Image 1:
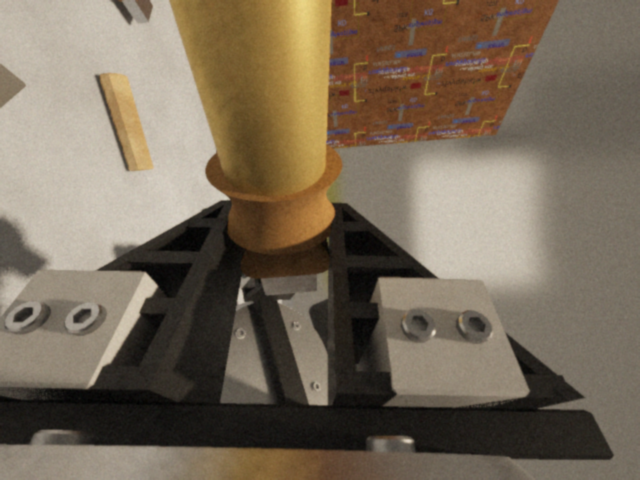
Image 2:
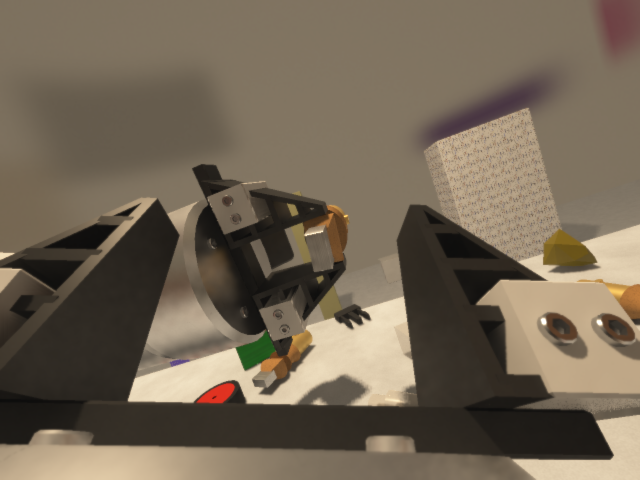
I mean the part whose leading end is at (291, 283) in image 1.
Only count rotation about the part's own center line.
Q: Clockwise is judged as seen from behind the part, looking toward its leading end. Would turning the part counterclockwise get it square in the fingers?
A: no
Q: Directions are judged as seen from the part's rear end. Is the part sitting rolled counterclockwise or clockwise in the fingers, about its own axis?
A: counterclockwise
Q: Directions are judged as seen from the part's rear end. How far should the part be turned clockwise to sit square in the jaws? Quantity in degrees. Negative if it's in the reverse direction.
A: 7
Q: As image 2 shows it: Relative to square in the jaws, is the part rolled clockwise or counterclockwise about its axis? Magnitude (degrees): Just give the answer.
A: 7° clockwise
